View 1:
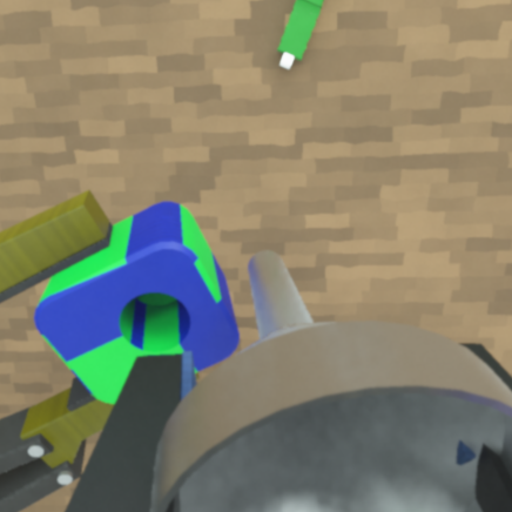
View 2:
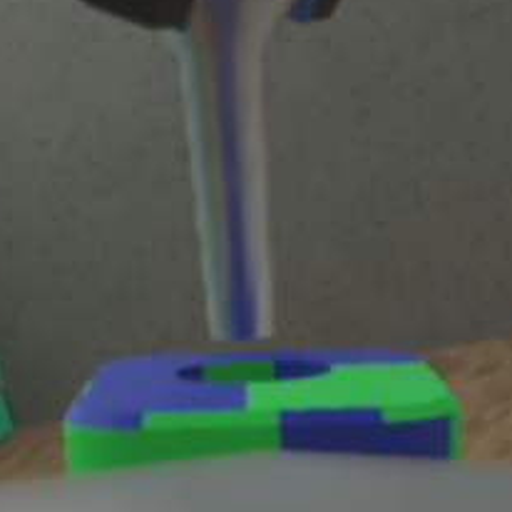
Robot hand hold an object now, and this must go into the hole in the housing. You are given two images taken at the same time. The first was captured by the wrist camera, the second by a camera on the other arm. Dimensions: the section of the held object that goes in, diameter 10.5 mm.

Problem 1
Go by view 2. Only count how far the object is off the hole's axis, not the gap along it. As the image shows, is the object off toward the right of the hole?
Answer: No
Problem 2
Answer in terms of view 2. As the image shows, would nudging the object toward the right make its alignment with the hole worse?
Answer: No
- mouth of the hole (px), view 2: (253, 370)
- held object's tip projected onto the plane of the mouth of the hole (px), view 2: (243, 337)
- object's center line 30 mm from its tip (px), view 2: (225, 89)
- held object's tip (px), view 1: (265, 266)
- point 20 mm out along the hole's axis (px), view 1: (153, 374)
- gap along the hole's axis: 0.0004 m
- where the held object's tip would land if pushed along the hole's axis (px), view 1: (265, 266)
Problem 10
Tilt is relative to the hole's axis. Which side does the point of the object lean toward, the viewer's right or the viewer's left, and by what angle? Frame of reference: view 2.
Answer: The viewer's right, 2°
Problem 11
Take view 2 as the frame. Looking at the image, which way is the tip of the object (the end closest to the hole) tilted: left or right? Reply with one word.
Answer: right
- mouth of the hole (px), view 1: (155, 323)
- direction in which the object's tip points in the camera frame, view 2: [0.06, 0.96, 0.26]
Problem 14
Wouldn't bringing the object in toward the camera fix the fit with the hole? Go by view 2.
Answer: Yes
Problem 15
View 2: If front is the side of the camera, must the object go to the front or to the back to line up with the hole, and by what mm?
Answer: To the front, 30.3 mm.
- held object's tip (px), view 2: (243, 334)
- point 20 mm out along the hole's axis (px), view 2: (247, 179)
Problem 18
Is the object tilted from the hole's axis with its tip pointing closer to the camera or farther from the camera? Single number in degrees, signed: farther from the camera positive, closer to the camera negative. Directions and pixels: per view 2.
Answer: 2
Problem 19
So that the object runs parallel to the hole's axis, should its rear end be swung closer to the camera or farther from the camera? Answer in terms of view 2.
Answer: farther
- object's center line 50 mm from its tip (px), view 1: (314, 416)
